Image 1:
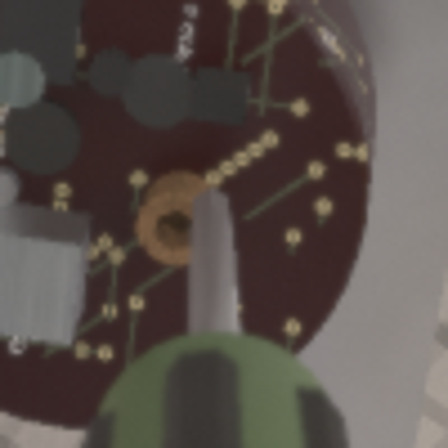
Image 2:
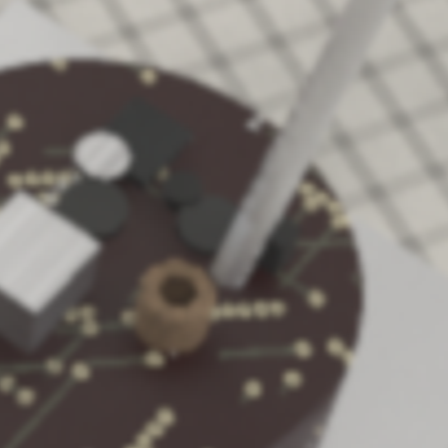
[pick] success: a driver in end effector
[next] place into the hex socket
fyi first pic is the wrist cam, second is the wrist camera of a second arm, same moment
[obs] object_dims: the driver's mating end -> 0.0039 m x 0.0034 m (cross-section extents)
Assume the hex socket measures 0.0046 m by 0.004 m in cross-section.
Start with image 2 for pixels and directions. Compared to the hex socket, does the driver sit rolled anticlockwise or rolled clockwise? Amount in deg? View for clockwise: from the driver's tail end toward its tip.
Hard to tell from this view: probably between 6° clockwise and 23° anticlockwise. A closer look or another angle would help.

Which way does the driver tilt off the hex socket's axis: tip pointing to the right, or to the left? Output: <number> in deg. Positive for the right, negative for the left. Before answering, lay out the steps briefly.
Tip at [227, 275]
30 mm back along its center line: [330, 78]
If it were straight, that would be at [279, 94]
The difference has a component of 45.9 px to the right
At about 10.8 px/mm, that's 45.9 / 10.8 = 4.2 mm
Its tail end leans asin(4.2 / 30) = 8° that way, so its tip points to the left
So: -8

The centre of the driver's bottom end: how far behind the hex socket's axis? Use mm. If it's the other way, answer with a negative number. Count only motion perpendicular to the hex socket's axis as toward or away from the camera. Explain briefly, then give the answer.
Image 2: tip at [227, 275], hex socket at [178, 291]
Image 1: tip at [211, 206], hex socket at [176, 231]
Let g be the gap along the axis, d the offset away from image 2's camera, and s the offset to the right in image 2
s ≈ 4.4 mm
In image 2 it looks 2.8 mm out along the axis: 0.57 g + 0.82 d - 0.01 s = 2.8
In image 1 it looks -3.2 mm out along the axis: 0.41 g - 0.79 d - 0.46 s = -3.2
Solving: g = 1.6 mm, d = 2.3 mm
So: 2.3

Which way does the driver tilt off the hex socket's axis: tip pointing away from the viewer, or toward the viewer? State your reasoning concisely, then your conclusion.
Tip at [227, 275]
30 mm back along its center line: [330, 78]
If it were straight, that would be at [279, 94]
The difference has a component of 32.3 px away from the viewer
At about 8.36 px/mm, that's 32.3 / 8.36 = 3.9 mm
Its tail end leans asin(3.9 / 30) = 7° that way, so its tip points toward the viewer
So: Toward
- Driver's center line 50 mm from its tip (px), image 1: [215, 358]
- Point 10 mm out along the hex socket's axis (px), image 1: [164, 273]
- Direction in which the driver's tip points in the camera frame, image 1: [-0.01, -0.26, 0.97]
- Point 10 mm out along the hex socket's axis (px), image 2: [192, 235]
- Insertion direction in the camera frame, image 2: [-0.06, 0.51, 0.86]
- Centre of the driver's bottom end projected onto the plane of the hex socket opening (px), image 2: [224, 284]
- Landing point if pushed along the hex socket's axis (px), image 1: [212, 199]
